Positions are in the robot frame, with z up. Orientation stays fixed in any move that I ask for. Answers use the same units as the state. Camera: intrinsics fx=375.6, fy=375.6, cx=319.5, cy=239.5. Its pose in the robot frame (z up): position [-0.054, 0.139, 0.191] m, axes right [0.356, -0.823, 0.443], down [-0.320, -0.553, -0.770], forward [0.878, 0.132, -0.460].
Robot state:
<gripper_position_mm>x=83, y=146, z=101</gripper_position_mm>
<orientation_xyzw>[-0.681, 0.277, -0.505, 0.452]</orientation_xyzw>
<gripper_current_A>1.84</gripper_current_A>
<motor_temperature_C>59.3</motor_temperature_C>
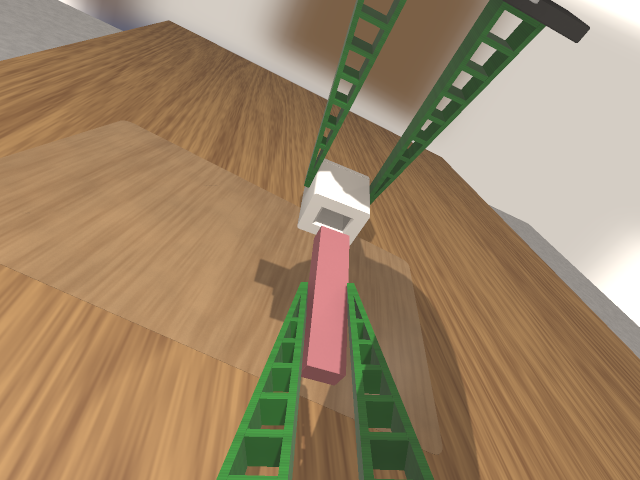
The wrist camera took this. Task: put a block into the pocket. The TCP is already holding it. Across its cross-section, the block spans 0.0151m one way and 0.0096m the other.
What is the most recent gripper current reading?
1.84 A
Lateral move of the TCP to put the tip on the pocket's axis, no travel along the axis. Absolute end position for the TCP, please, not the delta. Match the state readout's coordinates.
x=83, y=146, z=101
